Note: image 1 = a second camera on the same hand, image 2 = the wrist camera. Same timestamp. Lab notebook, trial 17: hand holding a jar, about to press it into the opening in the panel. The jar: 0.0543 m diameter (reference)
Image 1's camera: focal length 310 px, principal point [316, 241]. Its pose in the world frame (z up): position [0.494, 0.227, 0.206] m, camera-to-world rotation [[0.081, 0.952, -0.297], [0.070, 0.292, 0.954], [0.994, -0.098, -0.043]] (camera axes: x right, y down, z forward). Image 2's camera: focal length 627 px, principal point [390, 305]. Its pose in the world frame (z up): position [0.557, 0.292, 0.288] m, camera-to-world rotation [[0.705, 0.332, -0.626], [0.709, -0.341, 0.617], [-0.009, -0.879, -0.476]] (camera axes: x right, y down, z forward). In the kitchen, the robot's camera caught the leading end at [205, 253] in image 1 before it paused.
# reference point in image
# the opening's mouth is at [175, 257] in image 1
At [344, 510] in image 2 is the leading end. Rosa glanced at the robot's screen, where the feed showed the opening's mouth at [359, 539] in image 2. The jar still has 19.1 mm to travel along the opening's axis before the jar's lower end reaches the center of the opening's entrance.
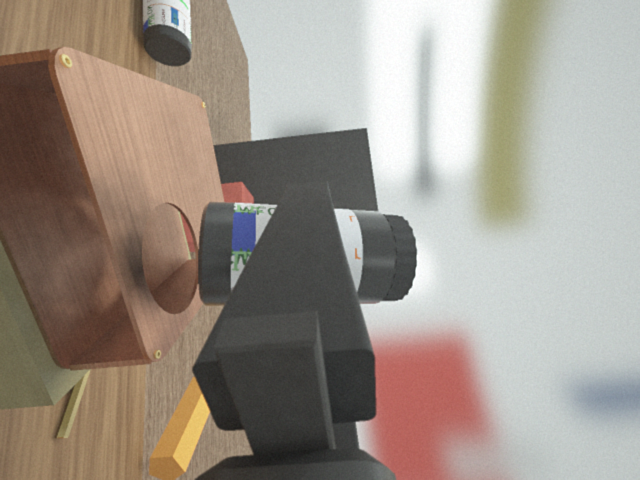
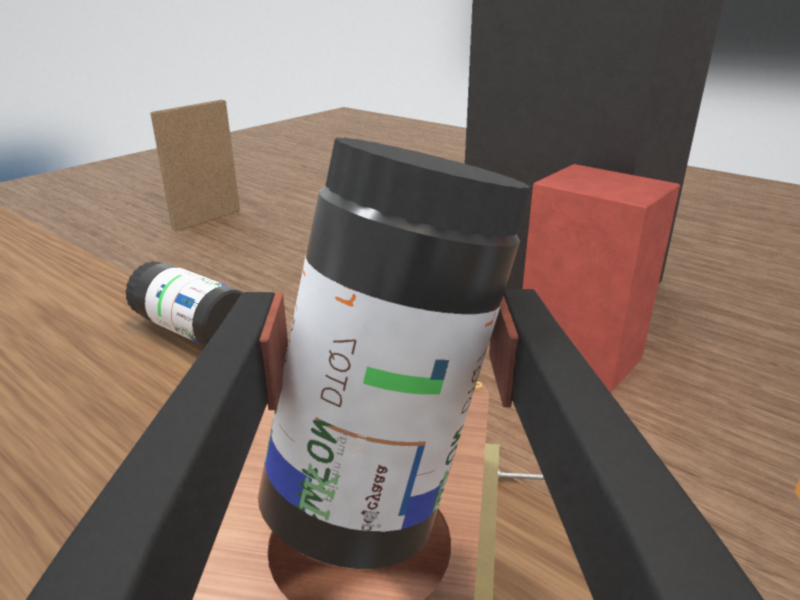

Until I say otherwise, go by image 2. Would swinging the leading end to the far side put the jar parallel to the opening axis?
Yes

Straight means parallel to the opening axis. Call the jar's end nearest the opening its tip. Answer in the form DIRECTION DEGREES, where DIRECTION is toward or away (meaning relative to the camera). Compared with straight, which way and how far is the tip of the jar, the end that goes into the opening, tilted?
toward 9

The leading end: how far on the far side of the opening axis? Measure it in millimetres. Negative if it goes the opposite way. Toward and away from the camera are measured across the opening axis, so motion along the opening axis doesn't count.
-4.7

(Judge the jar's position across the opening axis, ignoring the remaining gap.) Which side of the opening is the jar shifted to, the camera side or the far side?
The camera side, 4.7 mm.
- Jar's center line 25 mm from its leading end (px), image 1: [253, 254]
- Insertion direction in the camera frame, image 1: [-0.99, 0.10, 0.04]
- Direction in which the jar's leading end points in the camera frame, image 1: [-0.97, -0.03, -0.23]
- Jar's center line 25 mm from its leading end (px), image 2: [362, 440]
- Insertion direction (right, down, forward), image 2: [0.01, 0.88, 0.48]
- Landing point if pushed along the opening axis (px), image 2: [347, 552]
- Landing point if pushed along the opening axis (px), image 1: [169, 256]
